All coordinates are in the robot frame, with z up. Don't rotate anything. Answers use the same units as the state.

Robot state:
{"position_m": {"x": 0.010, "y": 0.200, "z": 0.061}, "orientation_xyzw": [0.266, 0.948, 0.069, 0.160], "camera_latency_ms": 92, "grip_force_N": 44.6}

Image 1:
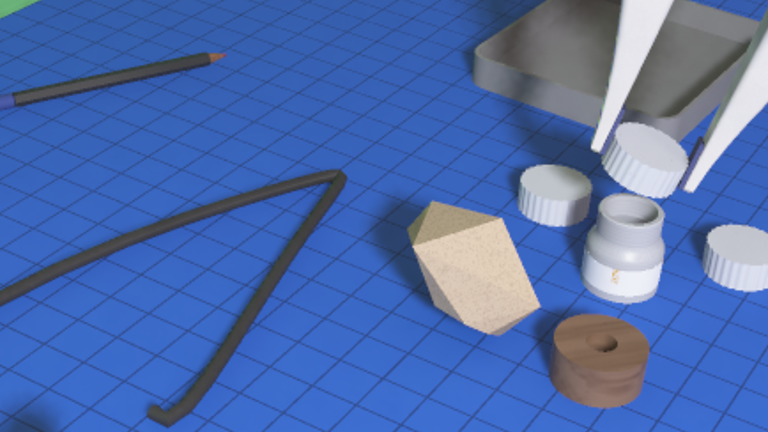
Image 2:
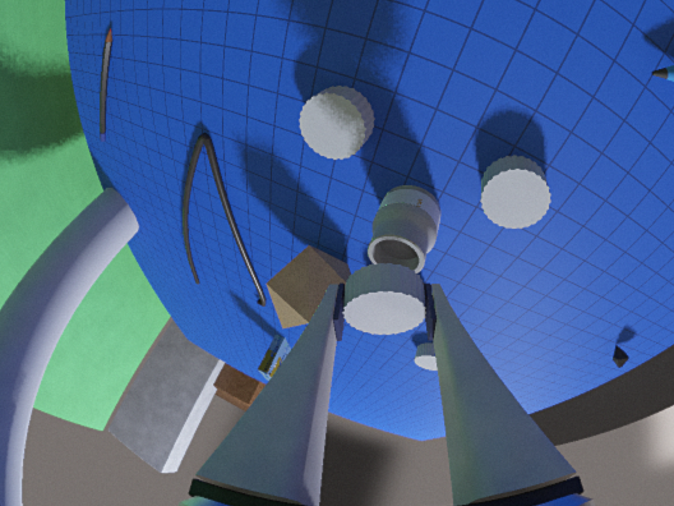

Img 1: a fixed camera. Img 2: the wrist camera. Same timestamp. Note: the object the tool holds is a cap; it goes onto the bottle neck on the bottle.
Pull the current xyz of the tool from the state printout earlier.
{"x": 0.010, "y": 0.200, "z": 0.061}
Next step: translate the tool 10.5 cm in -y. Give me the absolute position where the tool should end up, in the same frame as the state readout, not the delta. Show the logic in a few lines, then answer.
Now at {"x": 0.010, "y": 0.200, "z": 0.061}
Move by {"x": 0.000, "y": -0.105, "z": 0.000}
x: 0.010 + 0.000 = 0.010
y: 0.200 - 0.105 = 0.095
z: 0.061 + 0.000 = 0.061
=> {"x": 0.010, "y": 0.095, "z": 0.061}
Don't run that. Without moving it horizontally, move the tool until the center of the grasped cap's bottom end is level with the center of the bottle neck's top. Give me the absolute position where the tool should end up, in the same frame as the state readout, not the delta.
{"x": 0.010, "y": 0.200, "z": 0.041}
